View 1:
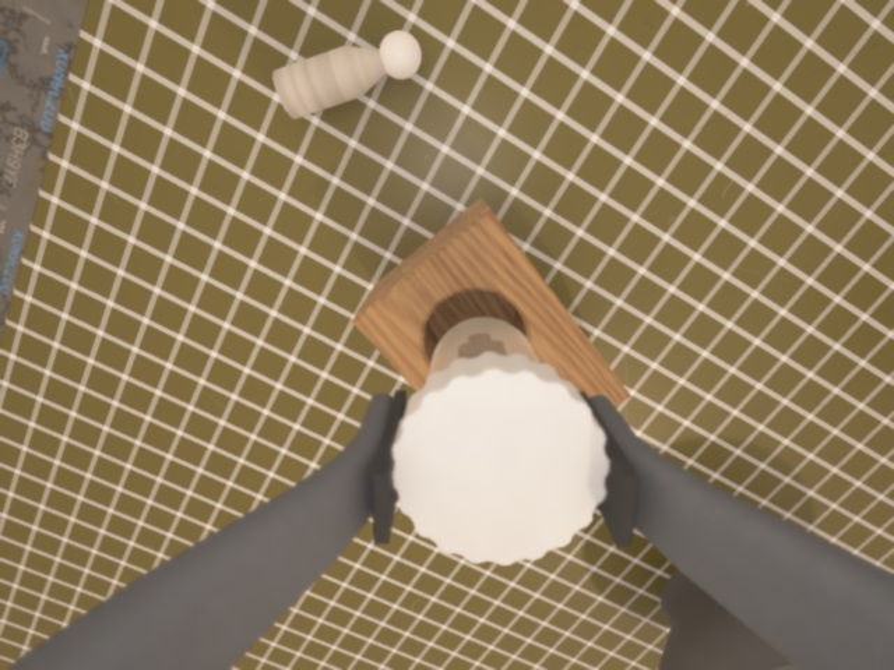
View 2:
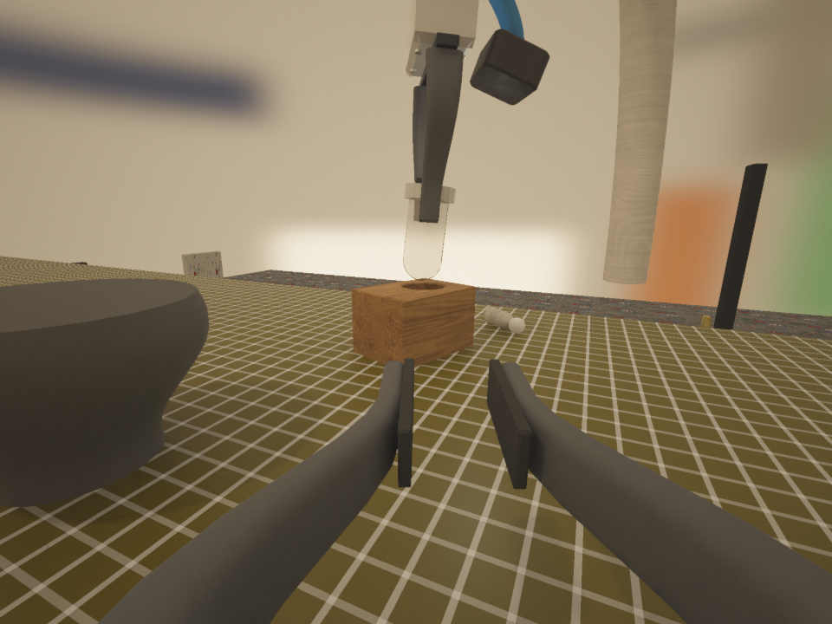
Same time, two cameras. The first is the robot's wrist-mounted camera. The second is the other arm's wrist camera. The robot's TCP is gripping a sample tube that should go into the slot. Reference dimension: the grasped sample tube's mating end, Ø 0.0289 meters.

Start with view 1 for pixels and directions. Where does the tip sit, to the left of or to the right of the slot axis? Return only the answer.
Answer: right
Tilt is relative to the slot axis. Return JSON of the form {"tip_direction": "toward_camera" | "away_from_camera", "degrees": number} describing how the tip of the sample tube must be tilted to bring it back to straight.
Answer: {"tip_direction": "toward_camera", "degrees": 6}
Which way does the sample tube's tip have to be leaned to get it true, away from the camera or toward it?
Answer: Toward
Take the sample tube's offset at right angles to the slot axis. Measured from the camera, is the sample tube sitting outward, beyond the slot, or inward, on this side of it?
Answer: Outward
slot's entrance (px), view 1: (475,341)
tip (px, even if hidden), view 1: (481,354)
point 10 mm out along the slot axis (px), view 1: (476,353)
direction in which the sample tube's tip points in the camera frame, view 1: [0.03, -0.25, 0.97]
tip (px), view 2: (420,280)
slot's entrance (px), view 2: (423,285)
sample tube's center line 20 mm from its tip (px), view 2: (423,253)
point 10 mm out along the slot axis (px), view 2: (423,272)
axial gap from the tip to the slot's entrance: 4.6 mm
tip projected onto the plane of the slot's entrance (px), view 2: (420,286)
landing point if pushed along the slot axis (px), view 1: (480,348)
